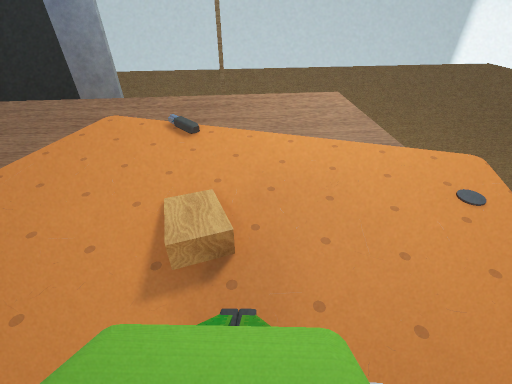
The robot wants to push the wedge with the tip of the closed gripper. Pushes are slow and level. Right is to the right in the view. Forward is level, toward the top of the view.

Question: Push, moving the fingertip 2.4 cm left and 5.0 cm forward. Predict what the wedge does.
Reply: It slides along with almost no turn.

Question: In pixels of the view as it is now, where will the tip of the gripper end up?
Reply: [204, 239]

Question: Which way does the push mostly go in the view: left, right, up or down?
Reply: up

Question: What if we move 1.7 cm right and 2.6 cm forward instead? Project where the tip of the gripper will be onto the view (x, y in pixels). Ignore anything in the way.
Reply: [272, 270]

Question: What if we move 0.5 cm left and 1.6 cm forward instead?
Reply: [230, 286]

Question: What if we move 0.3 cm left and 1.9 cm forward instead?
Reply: [235, 281]
